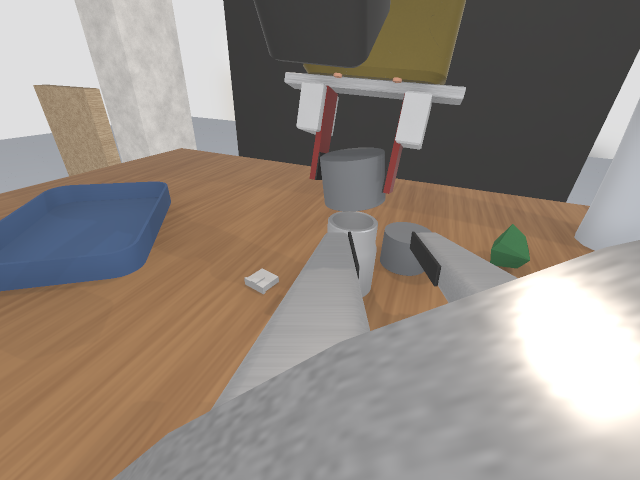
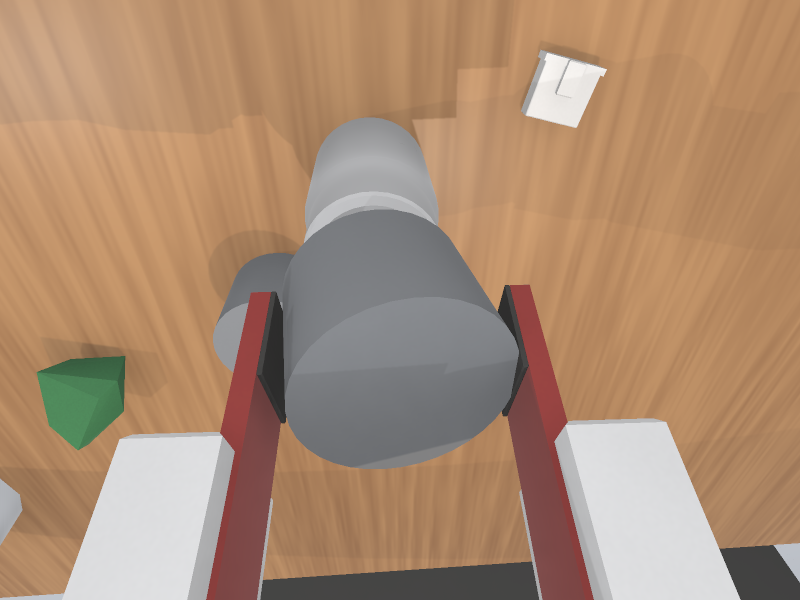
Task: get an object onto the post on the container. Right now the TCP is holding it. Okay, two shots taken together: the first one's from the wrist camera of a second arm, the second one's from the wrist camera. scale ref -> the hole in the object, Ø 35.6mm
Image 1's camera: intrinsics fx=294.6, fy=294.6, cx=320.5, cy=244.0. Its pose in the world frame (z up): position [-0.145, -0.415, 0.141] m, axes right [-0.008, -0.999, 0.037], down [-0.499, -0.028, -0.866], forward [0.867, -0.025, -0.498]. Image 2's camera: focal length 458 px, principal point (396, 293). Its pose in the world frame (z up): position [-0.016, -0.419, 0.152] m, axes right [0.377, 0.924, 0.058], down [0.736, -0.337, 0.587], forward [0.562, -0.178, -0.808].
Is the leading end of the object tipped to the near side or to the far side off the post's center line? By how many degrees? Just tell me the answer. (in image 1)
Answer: 2° to the near side
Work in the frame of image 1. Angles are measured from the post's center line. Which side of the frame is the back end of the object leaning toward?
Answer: Left
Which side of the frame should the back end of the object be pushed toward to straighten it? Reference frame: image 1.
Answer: Right
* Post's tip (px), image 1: (352, 220)
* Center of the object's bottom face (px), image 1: (354, 200)
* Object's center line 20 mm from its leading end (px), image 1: (352, 170)
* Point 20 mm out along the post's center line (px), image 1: (355, 192)
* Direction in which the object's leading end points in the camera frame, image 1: [0.11, 0.88, 0.45]
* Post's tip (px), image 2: (373, 258)
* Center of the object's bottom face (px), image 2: (375, 292)
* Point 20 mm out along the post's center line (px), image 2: (375, 308)
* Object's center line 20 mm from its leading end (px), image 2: (394, 353)
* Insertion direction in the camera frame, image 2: [-0.06, -0.59, 0.81]
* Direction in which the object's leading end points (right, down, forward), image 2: [-0.21, -0.56, 0.80]
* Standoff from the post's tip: 0.0146 m
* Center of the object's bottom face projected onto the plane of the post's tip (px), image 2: (374, 257)
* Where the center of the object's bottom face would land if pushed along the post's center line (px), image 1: (352, 220)
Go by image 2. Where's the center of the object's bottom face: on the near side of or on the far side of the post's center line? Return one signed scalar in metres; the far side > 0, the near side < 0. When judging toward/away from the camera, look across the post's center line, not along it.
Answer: -0.0001
